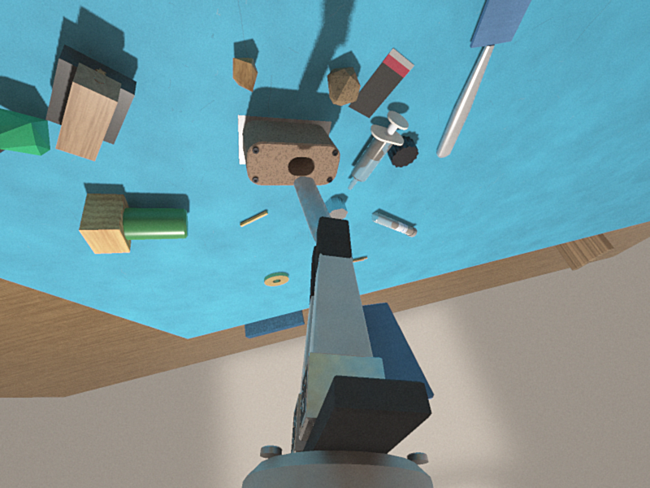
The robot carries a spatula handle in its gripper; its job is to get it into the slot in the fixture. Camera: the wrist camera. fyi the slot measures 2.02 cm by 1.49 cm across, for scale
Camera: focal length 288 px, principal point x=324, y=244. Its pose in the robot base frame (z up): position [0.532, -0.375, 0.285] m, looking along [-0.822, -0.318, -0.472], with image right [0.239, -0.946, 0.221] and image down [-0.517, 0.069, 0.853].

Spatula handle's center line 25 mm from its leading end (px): x=311, y=201
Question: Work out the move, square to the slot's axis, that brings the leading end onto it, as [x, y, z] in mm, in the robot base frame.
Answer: [-0.2, -3.5, 0.1]
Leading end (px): x=302, y=180
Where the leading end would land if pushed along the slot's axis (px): x=296, y=166
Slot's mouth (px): x=301, y=166
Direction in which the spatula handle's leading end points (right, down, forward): [-0.27, -0.67, 0.69]
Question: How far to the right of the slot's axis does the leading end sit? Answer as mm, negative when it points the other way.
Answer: -3
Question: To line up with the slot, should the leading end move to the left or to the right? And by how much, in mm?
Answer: 3 mm right
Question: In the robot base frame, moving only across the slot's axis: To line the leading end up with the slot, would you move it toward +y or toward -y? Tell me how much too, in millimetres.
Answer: 4 mm -y
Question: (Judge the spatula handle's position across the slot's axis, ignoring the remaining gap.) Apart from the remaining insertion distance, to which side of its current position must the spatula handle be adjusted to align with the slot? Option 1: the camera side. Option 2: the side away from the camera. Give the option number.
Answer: 2
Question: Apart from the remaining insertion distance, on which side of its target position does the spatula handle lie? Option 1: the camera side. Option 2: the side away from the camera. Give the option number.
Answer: 1
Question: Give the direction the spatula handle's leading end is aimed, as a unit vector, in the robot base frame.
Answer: [-0.28, -0.01, -0.96]
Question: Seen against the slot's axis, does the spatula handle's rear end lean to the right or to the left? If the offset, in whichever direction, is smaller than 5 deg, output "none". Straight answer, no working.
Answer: none
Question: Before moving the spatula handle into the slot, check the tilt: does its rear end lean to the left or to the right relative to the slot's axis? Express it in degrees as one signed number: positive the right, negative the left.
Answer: -1
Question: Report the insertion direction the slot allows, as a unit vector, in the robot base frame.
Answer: [-0.29, 0.00, -0.96]
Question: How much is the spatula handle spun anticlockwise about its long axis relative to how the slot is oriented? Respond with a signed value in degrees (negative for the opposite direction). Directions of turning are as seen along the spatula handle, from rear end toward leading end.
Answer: 0
